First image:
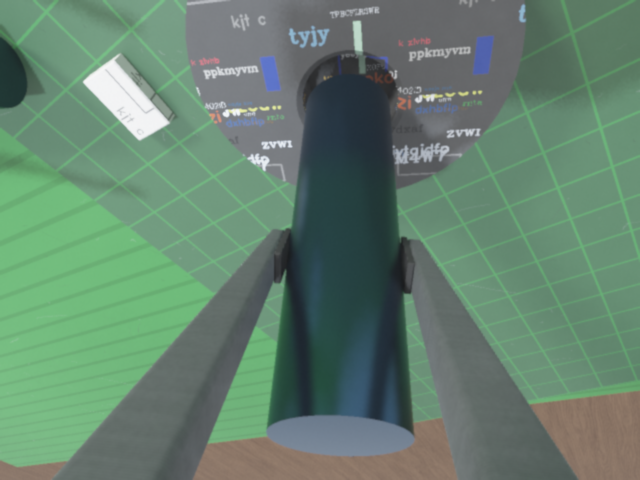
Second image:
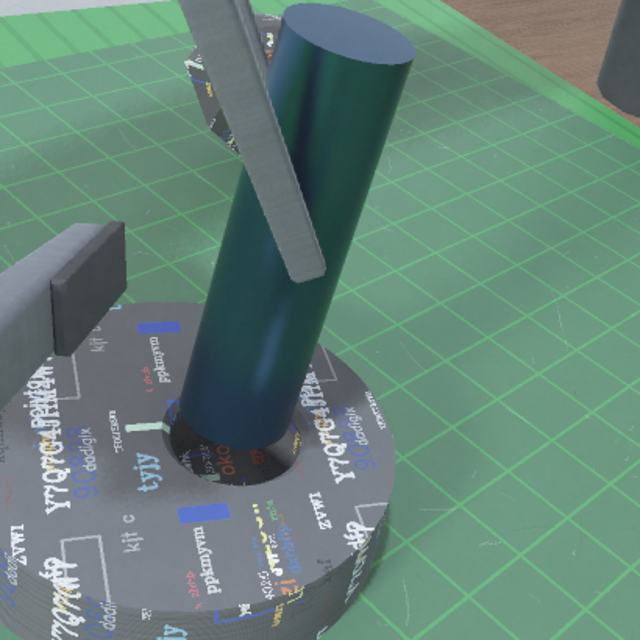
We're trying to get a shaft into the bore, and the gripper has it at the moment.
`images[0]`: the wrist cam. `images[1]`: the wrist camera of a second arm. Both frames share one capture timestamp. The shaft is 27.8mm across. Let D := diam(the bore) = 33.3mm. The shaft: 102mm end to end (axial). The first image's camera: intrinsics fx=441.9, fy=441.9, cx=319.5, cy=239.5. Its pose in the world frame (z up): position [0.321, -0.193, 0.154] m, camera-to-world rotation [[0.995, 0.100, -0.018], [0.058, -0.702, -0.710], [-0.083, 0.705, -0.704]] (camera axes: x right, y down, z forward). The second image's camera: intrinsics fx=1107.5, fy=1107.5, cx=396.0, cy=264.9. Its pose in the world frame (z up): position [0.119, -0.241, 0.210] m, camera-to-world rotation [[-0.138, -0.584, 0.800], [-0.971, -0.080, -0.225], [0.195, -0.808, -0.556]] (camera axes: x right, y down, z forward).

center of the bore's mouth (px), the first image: (349, 104)
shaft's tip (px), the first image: (347, 112)
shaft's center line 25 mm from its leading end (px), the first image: (346, 163)
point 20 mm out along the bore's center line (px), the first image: (347, 135)
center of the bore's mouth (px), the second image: (236, 431)
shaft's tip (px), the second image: (235, 410)
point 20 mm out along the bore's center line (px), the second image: (246, 371)
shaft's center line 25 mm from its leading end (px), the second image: (259, 330)
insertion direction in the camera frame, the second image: [-0.20, 0.81, 0.56]
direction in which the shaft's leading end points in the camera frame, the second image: [-0.30, 0.81, 0.50]
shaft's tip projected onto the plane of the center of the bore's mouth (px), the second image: (231, 432)
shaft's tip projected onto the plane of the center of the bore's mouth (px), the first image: (348, 101)
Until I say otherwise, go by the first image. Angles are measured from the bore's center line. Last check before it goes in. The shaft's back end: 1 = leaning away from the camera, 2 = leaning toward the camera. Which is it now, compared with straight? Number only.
1
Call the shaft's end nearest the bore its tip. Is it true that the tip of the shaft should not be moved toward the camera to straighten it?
Yes
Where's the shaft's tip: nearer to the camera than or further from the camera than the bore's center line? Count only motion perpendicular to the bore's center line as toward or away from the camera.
nearer
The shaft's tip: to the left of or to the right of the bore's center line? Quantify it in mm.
0.5 mm left
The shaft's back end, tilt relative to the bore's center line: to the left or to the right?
right
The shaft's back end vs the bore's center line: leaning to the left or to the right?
right
